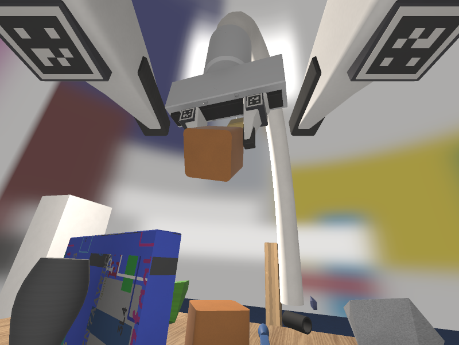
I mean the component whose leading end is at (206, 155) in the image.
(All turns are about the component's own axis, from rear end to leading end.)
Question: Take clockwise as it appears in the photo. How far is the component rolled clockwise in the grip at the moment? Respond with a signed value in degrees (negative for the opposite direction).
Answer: 11.5
